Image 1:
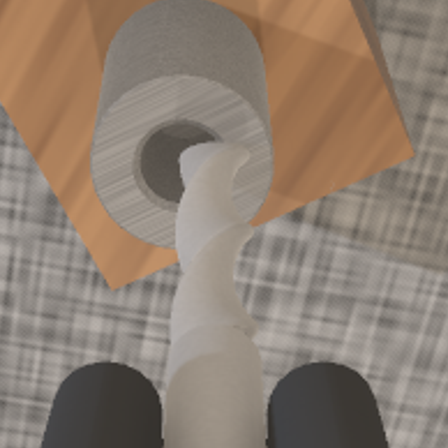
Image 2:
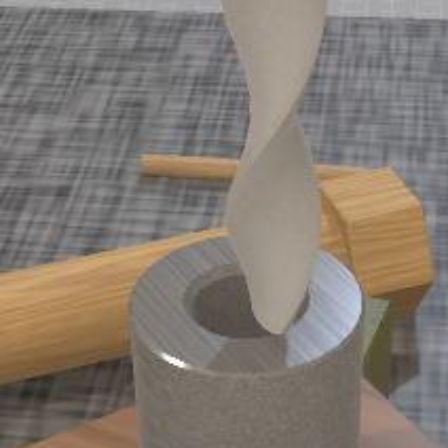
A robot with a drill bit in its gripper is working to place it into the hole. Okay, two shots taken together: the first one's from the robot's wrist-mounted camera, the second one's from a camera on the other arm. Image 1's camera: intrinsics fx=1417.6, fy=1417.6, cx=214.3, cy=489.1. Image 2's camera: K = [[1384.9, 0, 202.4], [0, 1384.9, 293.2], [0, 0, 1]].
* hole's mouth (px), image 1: (182, 166)
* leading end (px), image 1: (214, 156)
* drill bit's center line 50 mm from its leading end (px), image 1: (214, 326)
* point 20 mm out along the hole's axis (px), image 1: (180, 226)
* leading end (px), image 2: (272, 306)
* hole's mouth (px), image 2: (246, 298)
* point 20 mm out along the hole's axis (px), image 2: (243, 144)
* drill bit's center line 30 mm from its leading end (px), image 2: (273, 54)
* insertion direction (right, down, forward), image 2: [0.04, 0.80, 0.60]
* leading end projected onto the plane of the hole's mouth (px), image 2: (272, 323)
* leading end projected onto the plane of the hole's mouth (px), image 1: (214, 150)
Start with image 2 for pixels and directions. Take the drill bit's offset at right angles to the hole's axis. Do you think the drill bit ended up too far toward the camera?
Yes
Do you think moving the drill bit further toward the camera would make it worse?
Yes
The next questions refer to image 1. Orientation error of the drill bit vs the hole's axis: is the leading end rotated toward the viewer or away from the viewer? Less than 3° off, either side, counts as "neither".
neither
